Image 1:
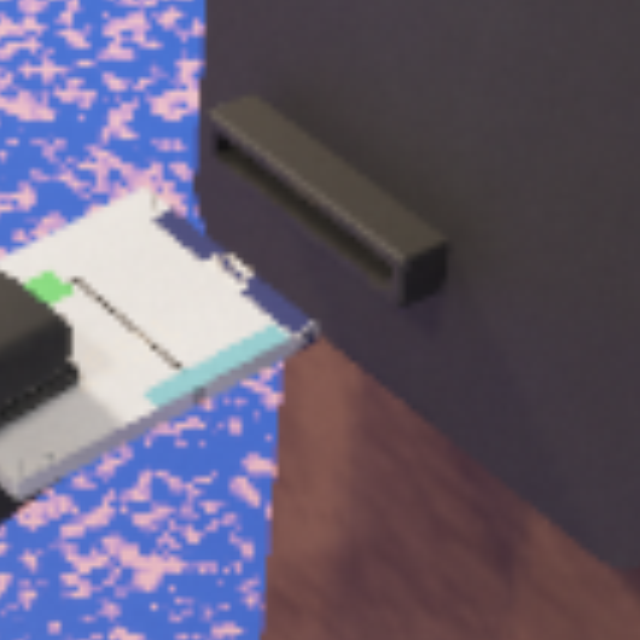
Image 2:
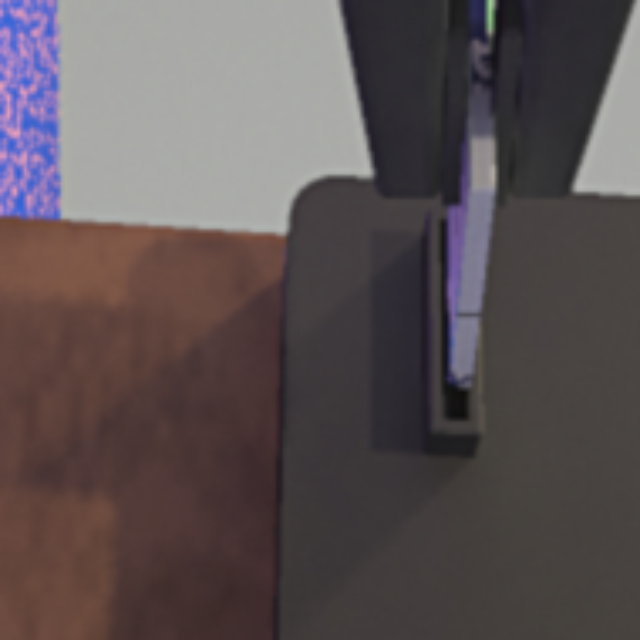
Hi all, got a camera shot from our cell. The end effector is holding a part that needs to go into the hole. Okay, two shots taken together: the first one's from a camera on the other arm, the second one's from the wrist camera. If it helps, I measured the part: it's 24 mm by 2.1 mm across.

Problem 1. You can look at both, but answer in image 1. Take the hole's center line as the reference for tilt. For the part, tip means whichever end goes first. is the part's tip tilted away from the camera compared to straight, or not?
no

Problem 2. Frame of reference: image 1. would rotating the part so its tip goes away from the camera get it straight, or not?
yes

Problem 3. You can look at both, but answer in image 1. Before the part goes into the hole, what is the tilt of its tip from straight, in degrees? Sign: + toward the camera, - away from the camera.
+4°

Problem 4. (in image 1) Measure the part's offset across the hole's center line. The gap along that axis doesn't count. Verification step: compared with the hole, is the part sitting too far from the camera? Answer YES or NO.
NO

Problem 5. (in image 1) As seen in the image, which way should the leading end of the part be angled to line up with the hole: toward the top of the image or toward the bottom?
bottom

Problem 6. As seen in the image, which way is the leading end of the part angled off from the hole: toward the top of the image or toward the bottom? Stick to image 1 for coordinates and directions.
top

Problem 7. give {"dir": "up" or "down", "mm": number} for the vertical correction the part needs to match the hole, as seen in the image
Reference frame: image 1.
{"dir": "up", "mm": 1.9}

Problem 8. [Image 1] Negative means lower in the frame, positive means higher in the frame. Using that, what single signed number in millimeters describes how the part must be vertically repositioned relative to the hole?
+1.9 mm
